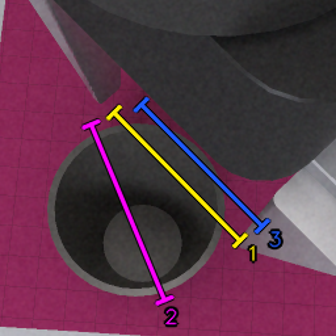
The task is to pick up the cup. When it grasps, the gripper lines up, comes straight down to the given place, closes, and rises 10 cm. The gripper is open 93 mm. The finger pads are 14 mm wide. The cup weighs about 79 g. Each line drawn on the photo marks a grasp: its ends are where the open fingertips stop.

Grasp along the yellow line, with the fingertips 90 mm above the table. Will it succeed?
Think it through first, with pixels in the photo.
Open fingertips: (114, 112) and (240, 240)
Way in: clear.
The fingers overlap it by 10 mm from their tips.
They meet a corner or a slope.
That's too steep for friction to hold.
Answer: No.
